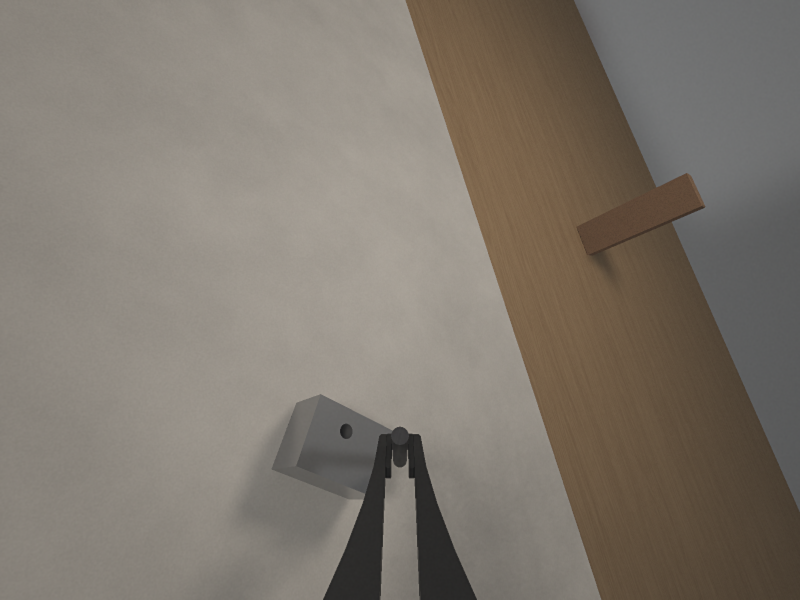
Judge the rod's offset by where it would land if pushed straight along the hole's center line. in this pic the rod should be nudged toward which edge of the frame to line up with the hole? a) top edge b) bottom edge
a
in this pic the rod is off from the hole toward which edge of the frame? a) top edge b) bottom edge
b
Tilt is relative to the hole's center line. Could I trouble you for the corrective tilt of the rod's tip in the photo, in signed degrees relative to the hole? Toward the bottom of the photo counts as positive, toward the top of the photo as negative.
-11.6°
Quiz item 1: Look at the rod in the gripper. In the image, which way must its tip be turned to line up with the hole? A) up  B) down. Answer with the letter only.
A
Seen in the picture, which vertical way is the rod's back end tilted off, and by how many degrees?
Up, 11.6°
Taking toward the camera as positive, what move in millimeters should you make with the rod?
19.4 mm
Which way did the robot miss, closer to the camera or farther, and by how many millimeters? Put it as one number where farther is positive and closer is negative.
+19.4 mm
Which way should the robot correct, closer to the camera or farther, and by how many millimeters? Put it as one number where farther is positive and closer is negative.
-19.4 mm
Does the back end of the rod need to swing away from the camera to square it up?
Yes
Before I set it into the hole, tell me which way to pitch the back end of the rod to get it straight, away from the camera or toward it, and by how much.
Away from the camera by 38.9°
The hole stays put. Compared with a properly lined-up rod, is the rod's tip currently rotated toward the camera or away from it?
The tip is rotated 38.9° away from the camera.
